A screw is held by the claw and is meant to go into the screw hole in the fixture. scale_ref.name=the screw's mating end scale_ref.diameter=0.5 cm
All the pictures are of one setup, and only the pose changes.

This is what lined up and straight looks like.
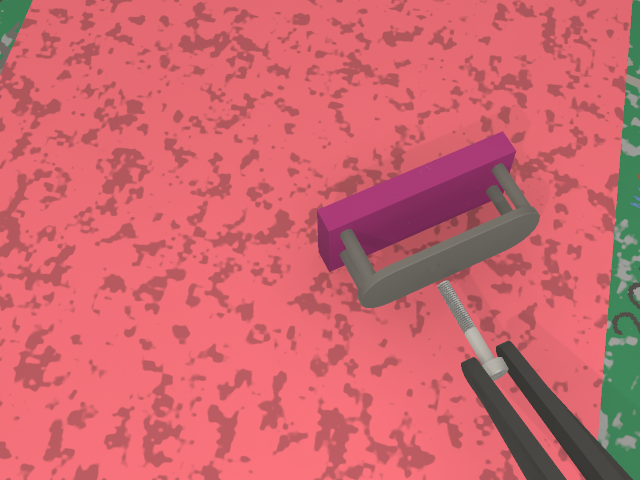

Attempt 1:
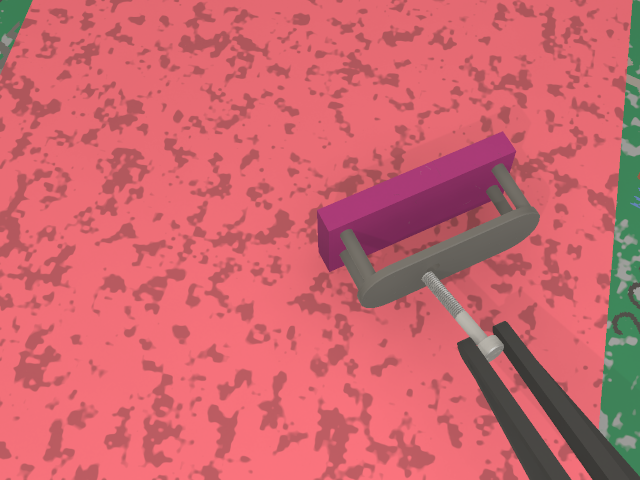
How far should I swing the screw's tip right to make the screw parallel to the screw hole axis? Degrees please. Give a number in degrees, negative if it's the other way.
9
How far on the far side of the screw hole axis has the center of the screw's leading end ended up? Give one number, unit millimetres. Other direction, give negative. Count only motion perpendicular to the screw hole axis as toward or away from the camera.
0
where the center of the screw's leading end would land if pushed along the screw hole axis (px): [425, 273]
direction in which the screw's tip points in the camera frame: [-0.55, -0.68, 0.49]

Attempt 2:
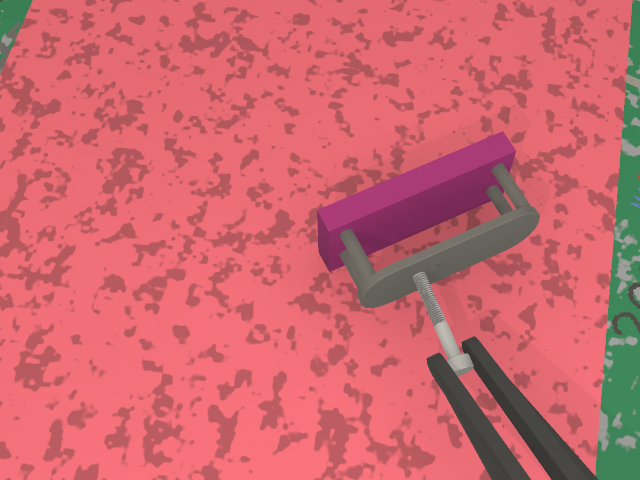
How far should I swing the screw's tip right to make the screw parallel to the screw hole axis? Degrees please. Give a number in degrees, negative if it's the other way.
-6
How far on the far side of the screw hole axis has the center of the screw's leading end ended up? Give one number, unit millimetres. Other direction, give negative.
-3
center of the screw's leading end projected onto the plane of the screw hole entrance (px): [418, 274]
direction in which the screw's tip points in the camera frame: [-0.35, -0.86, 0.39]
